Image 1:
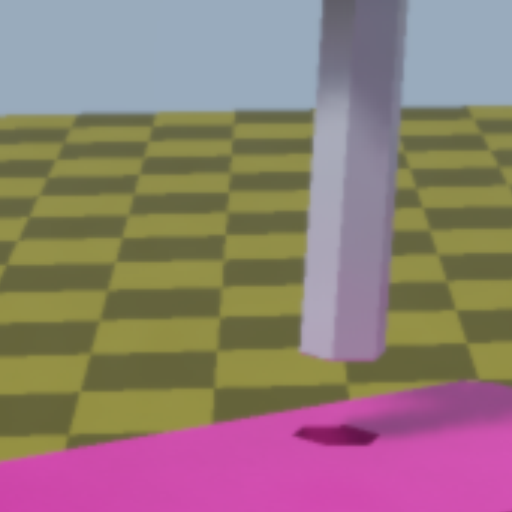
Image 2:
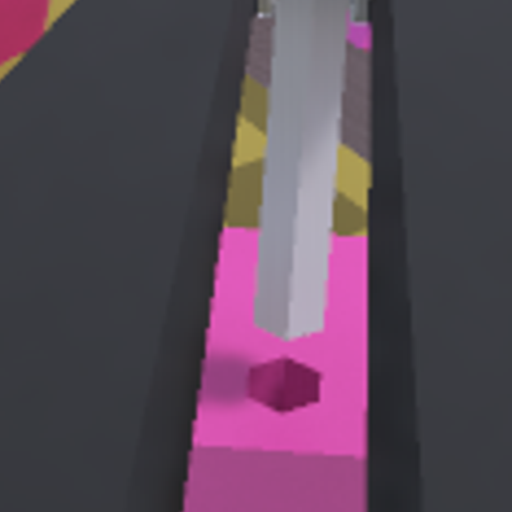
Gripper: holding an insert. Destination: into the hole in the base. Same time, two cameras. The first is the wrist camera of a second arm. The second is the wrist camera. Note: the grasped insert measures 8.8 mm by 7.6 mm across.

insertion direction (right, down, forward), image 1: [-0.07, 1.00, 0.07]

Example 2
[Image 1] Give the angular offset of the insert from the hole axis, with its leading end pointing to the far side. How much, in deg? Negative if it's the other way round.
-0.1
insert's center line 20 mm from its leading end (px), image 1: [355, 154]
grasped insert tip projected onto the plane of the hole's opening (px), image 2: [283, 384]
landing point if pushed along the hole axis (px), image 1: [337, 435]
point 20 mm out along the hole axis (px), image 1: [350, 236]
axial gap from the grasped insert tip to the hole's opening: 8.2 mm

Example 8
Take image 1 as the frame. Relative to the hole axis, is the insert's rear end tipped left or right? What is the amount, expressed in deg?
left, 0.2°
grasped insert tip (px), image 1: [342, 353]
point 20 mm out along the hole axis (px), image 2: [296, 216]
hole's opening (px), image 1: [336, 435]
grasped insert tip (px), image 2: [288, 315]
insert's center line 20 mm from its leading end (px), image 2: [301, 146]
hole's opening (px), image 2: [283, 384]
